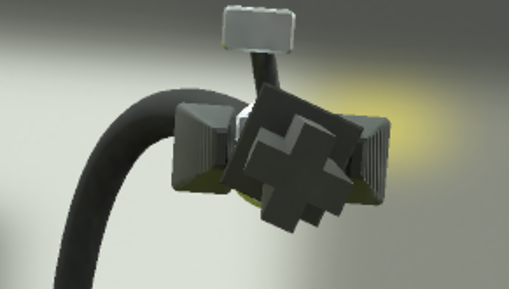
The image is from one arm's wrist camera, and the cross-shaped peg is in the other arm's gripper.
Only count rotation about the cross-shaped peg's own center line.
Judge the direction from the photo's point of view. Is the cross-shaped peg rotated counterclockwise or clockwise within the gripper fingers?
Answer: clockwise
